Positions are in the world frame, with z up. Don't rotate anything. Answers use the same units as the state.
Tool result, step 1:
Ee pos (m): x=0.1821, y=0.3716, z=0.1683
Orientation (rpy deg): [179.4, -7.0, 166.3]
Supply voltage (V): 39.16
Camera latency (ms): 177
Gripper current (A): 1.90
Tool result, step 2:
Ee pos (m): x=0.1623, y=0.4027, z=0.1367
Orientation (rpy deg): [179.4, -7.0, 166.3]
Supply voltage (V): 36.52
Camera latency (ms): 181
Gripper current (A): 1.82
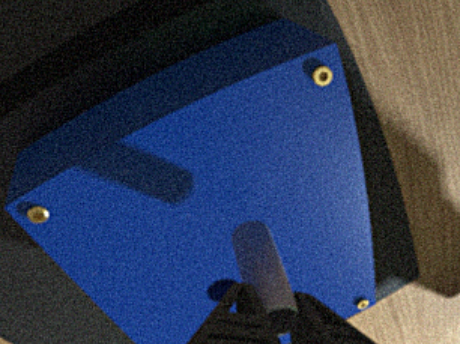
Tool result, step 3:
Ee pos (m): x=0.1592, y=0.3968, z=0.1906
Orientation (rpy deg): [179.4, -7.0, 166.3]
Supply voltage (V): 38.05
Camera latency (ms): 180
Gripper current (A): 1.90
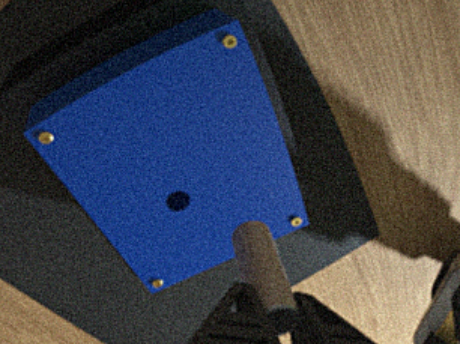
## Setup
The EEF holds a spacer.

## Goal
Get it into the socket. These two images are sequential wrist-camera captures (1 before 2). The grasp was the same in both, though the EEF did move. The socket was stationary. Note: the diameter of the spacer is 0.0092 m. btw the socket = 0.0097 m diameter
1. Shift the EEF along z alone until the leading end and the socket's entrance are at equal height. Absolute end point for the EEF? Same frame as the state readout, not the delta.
x=0.1592, y=0.3968, z=0.1289
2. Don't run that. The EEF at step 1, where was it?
x=0.1821, y=0.3716, z=0.1683
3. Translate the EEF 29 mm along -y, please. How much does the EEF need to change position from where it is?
x=0.0000, y=-0.0290, z=0.0000
